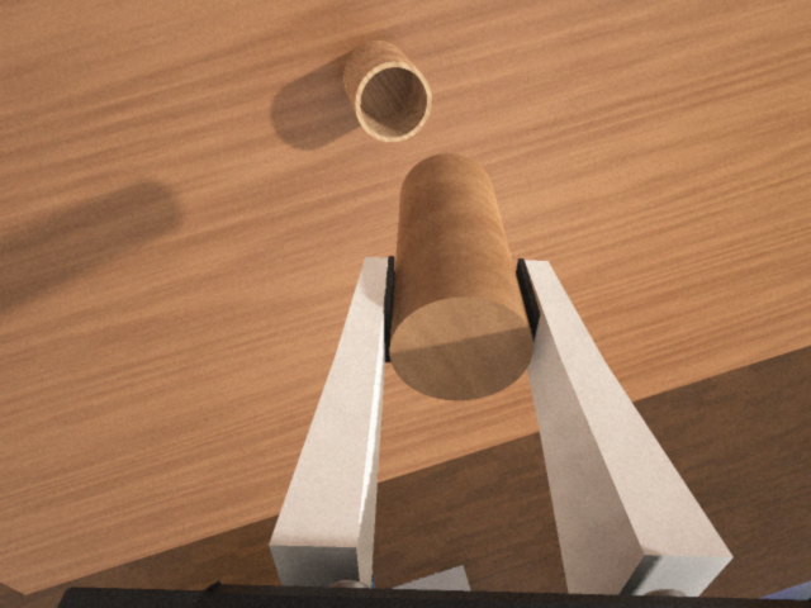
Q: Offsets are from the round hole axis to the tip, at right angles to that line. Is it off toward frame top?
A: No
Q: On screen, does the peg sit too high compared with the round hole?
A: No
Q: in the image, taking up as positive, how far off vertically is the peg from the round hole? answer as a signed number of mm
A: -4.5 mm
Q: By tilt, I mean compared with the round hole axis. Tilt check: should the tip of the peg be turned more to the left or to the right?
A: left
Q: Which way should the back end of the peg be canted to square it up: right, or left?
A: It should be canted right.
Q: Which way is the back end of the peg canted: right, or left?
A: It's canted left.
